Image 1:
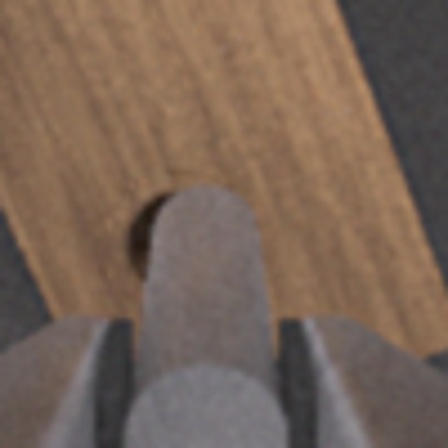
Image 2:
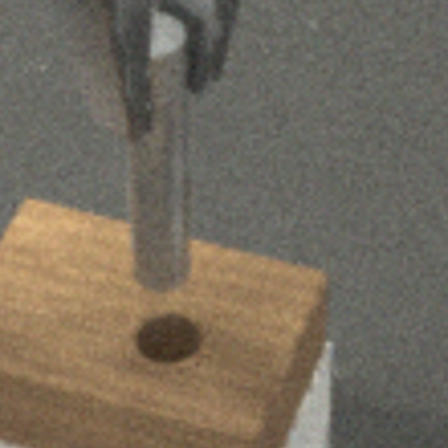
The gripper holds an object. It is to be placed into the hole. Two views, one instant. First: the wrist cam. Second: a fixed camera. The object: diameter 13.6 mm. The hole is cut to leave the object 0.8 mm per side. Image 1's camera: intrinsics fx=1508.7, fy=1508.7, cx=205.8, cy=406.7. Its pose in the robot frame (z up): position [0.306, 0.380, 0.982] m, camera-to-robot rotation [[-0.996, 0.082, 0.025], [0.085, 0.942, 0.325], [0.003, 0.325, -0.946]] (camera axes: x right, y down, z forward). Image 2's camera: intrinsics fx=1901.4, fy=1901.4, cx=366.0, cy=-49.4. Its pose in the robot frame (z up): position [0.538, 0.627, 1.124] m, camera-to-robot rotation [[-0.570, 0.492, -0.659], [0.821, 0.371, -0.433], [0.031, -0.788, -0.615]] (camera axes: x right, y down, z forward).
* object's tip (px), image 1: x=206, y=237
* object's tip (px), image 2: x=161, y=270
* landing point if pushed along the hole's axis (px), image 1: x=205, y=211
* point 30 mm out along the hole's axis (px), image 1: x=176, y=303
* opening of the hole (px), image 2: x=168, y=335
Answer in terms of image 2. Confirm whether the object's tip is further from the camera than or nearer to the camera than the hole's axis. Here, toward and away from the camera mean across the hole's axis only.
further
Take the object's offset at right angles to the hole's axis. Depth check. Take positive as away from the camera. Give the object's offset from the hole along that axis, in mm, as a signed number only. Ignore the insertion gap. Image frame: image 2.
+6.2
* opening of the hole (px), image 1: x=180, y=247
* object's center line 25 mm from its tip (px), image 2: x=158, y=195
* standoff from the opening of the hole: 16.1 mm
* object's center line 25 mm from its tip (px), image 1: x=206, y=288
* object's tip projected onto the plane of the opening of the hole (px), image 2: x=164, y=316
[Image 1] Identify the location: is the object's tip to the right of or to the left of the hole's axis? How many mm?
3.6 mm right
